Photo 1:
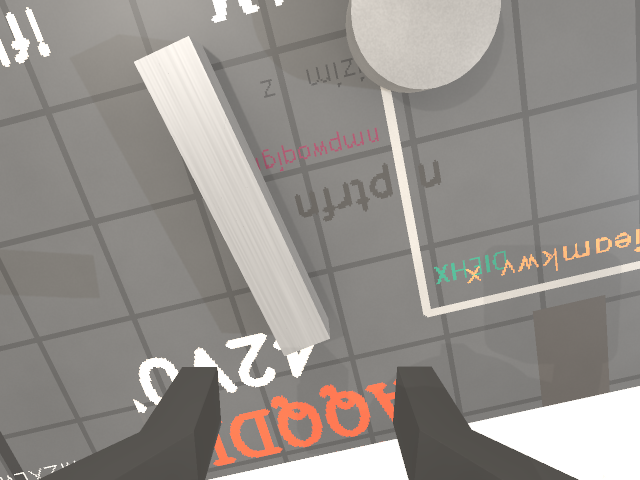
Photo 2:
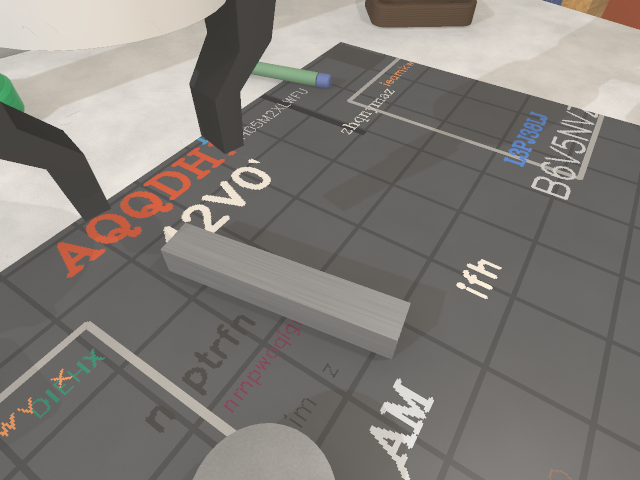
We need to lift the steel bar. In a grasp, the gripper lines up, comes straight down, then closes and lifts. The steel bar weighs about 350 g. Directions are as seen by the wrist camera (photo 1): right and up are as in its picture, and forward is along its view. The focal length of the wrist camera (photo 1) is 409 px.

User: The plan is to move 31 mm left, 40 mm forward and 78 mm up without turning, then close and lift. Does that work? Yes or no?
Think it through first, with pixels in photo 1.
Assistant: Open fingertips: (162, 148) and (293, 150)
Their height above the table: 11 mm
Way in: clear.
The fingers overlap it by 6 mm from their tips.
Width at the pads: 28 mm
Once gripped, the pads press on it head-on.
Weight: about 350 g
Center of mass: (245, 209), 25 mm horizontally from the middle of where it's gripped
The pads can hold that.
Answer: Yes

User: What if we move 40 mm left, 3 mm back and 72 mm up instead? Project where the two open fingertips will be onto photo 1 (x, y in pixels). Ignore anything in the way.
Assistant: (68, 136) and (250, 138)

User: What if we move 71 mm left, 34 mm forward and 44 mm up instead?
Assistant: (45, 239) and (182, 240)

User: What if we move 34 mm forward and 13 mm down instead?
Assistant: (242, 395) and (377, 394)

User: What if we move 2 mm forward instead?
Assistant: (221, 392) and (393, 392)
